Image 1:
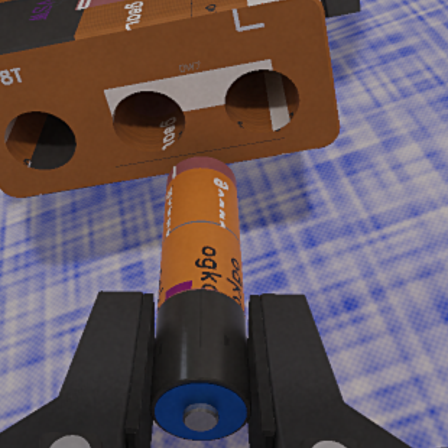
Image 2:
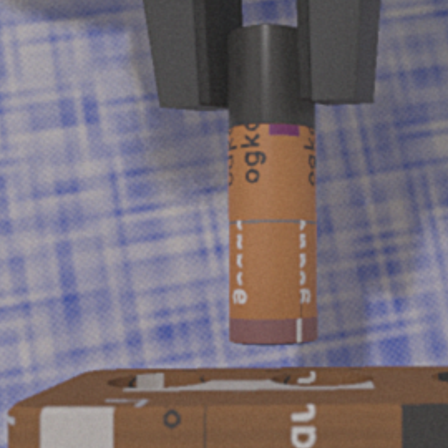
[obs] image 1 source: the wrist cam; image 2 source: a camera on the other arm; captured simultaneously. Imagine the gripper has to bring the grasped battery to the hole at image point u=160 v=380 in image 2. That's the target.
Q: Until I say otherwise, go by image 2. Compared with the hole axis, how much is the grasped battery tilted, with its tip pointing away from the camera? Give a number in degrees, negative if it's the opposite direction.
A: 0
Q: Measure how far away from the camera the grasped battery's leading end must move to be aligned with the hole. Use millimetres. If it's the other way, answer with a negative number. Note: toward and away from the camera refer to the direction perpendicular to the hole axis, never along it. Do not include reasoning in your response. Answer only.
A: -12
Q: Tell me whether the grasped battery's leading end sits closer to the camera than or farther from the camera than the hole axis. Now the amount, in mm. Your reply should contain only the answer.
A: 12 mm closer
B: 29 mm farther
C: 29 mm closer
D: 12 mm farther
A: D
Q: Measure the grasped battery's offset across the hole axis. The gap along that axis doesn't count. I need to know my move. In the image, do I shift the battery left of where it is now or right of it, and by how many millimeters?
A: Left of it, 17 mm
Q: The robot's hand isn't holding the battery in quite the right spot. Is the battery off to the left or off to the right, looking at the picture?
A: It's off to the right.
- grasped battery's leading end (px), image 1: [201, 183]
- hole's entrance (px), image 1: [261, 101]
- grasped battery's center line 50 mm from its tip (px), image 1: [200, 412]
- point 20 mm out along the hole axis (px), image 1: [270, 164]
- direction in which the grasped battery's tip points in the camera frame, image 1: [0.02, -0.49, 0.87]
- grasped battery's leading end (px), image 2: [273, 341]
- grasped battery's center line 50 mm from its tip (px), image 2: [271, 36]
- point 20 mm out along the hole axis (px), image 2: [160, 240]
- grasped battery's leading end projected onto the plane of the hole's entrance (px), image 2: [273, 366]
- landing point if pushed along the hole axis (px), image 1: [201, 171]
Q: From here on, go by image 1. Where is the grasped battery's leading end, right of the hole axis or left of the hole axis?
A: left
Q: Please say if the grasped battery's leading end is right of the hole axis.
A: no
